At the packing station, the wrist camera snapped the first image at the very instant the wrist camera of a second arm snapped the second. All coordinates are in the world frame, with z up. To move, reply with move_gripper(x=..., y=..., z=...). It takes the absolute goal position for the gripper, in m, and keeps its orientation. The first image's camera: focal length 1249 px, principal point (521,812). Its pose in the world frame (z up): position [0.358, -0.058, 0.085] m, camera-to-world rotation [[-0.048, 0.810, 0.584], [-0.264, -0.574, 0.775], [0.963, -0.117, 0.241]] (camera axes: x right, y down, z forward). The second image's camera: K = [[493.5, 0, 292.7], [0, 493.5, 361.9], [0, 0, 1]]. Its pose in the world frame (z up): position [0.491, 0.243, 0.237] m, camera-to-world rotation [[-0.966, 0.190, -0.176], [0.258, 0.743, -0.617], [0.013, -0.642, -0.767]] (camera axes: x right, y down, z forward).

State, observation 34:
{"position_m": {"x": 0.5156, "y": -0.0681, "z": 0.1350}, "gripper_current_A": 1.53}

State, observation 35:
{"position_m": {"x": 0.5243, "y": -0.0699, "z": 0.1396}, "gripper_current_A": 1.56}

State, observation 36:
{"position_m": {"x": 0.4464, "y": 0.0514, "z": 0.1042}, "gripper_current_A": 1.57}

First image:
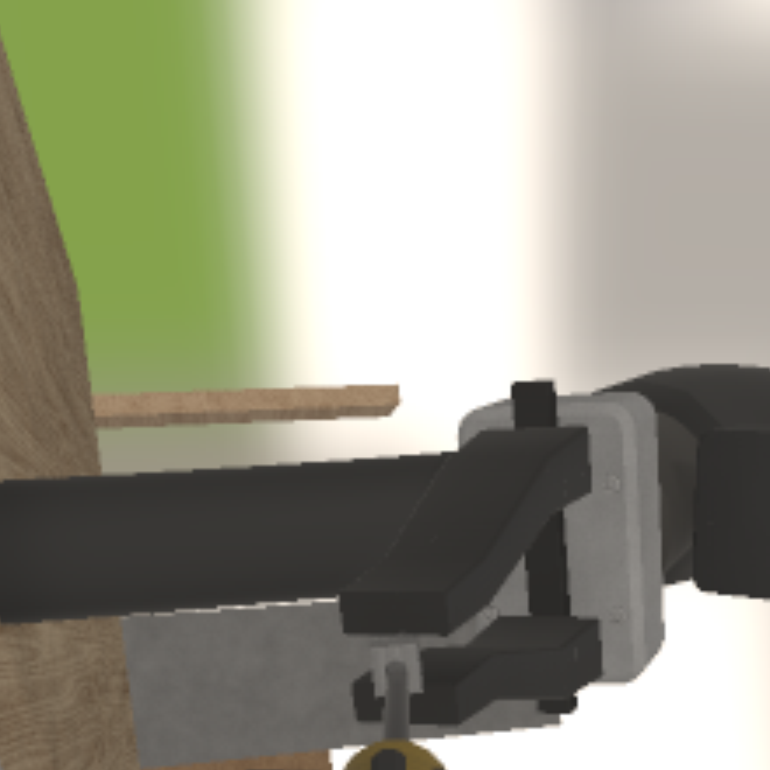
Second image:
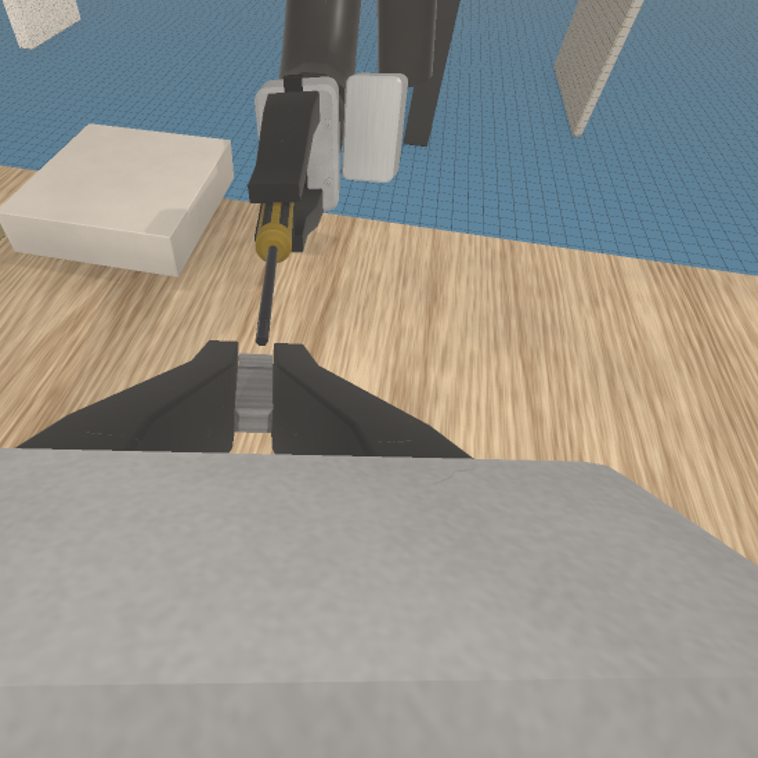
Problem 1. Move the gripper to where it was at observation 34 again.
move_gripper(x=0.5156, y=-0.0681, z=0.1350)
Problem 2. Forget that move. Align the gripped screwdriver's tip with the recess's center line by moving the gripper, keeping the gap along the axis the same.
move_gripper(x=0.4481, y=0.0511, z=0.1038)
